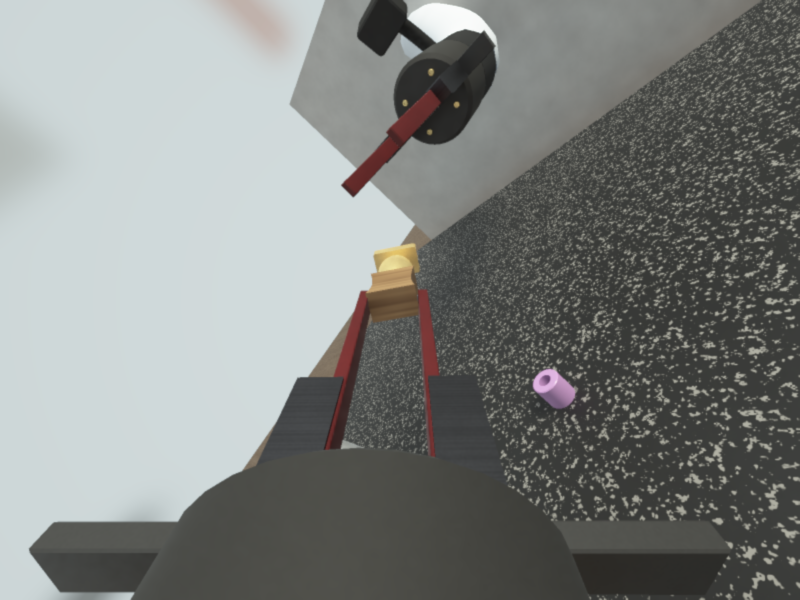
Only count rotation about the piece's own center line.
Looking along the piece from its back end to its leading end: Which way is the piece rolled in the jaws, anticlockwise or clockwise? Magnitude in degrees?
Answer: anticlockwise, 10°
